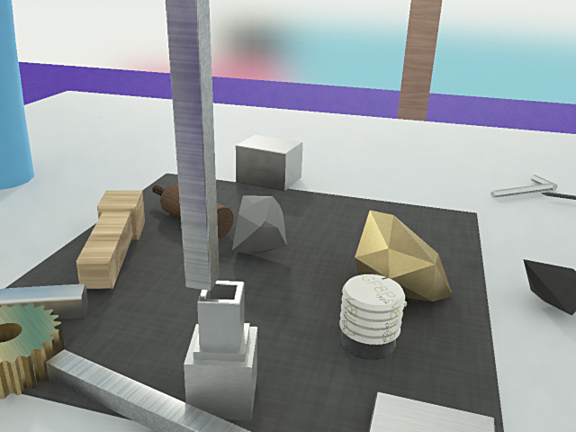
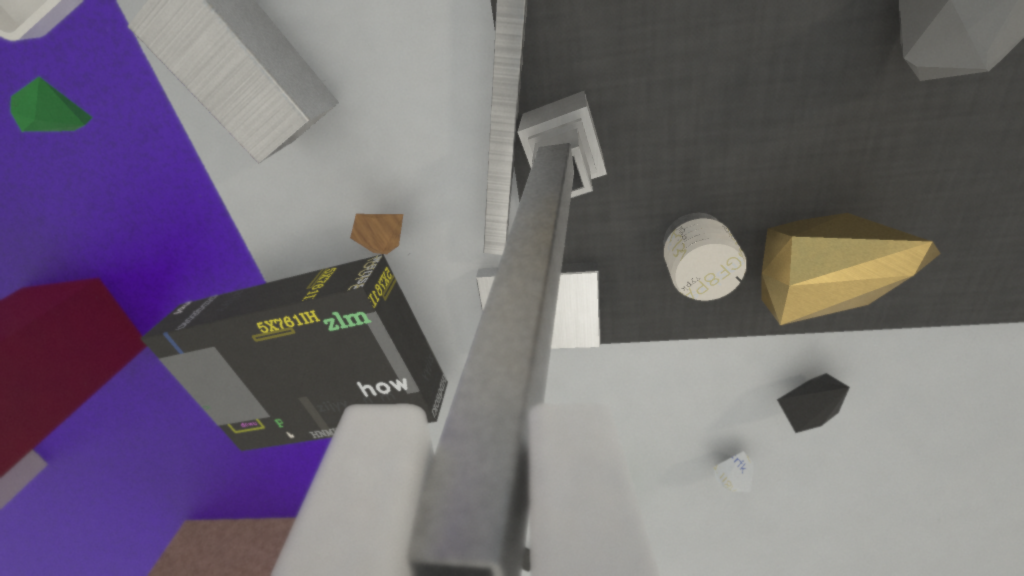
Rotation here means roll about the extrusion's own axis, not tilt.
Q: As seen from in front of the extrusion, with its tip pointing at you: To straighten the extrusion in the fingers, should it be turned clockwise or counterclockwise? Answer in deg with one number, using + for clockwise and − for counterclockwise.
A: -9.1
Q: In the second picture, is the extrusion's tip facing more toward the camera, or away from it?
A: Away
